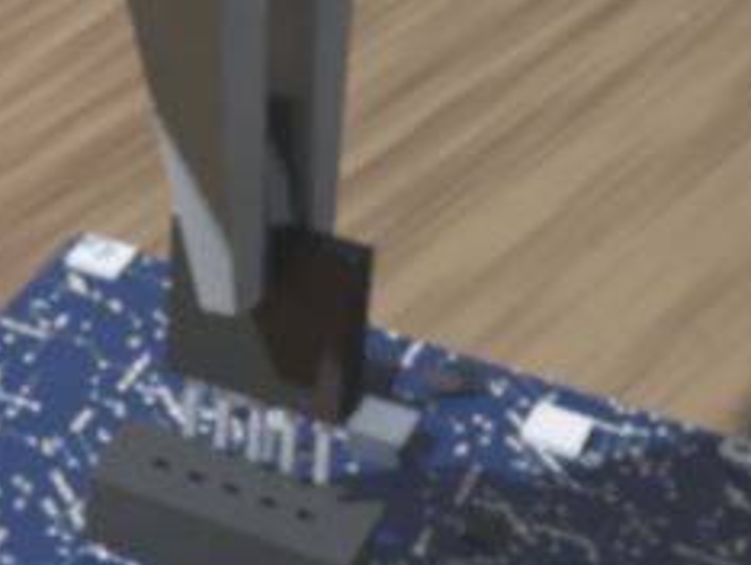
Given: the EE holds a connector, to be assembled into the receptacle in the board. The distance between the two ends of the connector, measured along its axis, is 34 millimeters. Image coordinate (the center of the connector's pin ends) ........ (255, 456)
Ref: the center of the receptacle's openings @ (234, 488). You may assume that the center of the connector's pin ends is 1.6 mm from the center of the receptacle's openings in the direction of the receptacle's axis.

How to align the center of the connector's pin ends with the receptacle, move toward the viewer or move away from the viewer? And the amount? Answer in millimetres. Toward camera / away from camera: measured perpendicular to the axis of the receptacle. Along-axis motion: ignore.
5.8 mm toward

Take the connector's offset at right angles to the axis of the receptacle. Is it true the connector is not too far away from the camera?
No

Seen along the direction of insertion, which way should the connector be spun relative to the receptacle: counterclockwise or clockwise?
It should be spun counterclockwise.

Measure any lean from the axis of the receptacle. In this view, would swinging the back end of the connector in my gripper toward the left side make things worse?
Yes

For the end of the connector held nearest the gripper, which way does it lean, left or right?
left

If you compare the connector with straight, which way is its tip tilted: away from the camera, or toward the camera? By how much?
Toward the camera, 6.3 degrees

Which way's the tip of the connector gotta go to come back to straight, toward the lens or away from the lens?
Away

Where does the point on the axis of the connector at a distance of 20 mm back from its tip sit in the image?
(264, 324)

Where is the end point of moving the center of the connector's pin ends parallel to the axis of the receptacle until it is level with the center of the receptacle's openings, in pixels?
(253, 466)
